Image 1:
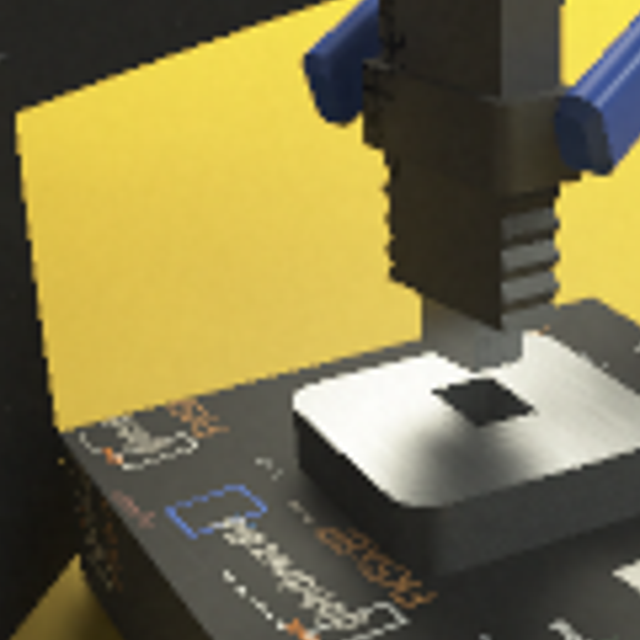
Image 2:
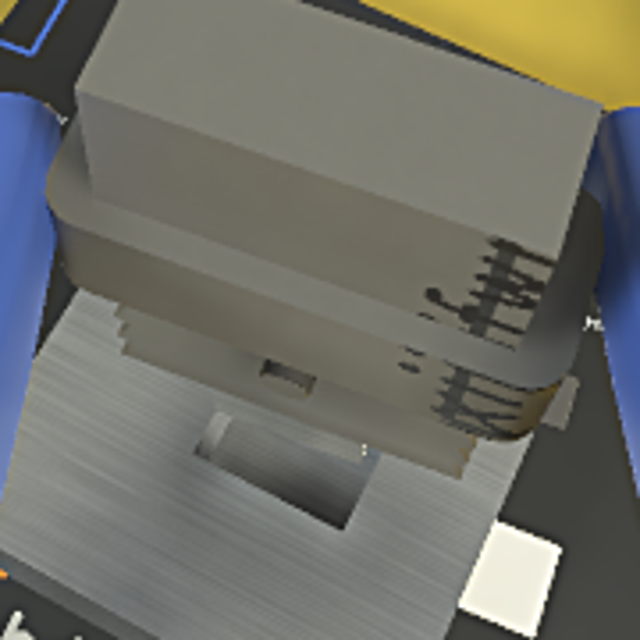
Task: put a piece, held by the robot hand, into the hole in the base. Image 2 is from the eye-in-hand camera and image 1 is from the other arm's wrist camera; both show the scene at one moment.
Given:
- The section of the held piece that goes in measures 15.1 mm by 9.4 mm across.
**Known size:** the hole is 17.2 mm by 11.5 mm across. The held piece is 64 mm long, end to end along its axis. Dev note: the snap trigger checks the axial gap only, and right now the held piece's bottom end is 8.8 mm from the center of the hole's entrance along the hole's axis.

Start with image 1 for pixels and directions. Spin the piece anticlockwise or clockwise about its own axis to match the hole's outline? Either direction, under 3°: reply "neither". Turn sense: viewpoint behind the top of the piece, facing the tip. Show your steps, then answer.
Across its tip, its midline runs from (448, 361) to (493, 349)
Matched to the hole, that would run from (446, 360) to (494, 350)
So it's rolled about 7° anticlockwise
So: clockwise
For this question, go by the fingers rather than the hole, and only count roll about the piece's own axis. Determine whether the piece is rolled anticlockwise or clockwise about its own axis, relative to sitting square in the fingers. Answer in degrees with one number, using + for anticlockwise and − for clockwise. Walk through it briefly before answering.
Across its tip, its midline runs from (448, 361) to (493, 349)
Square in the fingers, that would run from (454, 363) to (486, 347)
So it's rolled about 19° clockwise
So: -19
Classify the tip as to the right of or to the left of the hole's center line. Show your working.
Tip at (470, 355), hole at (483, 400)
Gap along the axis ≈ 8.8 mm
Pushed straight in, it lands at (472, 403)
Its miss has a component of 10.8 px to the left
Scale that way ≈ 6.03 px/mm
Offset = 10.8 / 6.03 = 1.8 mm
So: left
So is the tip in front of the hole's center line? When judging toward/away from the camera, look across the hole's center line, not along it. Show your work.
Image 1: tip at (470, 355), hole at (483, 400)
Image 2: tip at (303, 394), hole at (293, 442)
Let g be the gap along the axis, d the offset away from image 1's camera, and s the offset to the right in image 1
s ≈ -1.8 mm
In image 1 it looks 7.5 mm out along the axis: 0.9 g + 0.43 d = 7.5
In image 2 it looks 4.6 mm out along the axis: 0.31 g - 0.74 d - 0.59 s = 4.6
Solving: g = 8.8 mm, d = -1.1 mm
So: yes
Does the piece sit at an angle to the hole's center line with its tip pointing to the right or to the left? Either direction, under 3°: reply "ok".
ok
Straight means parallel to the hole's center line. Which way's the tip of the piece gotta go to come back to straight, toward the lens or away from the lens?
Away
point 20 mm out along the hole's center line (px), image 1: (479, 288)
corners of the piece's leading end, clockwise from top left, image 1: (423, 349), (467, 337), (519, 361), (474, 374)
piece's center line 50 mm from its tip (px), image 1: (468, 54)
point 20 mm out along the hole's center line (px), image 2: (297, 372)
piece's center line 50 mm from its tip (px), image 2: (329, 186)
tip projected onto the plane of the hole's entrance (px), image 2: (301, 424)
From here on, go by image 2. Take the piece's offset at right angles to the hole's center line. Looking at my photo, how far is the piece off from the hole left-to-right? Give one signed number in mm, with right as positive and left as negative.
+0.7 mm
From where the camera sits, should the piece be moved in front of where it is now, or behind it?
in front
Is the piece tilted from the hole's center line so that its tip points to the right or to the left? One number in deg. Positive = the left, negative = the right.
1
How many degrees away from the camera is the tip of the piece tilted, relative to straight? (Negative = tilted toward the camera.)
3°
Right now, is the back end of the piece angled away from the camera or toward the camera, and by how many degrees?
Toward the camera, 3 degrees
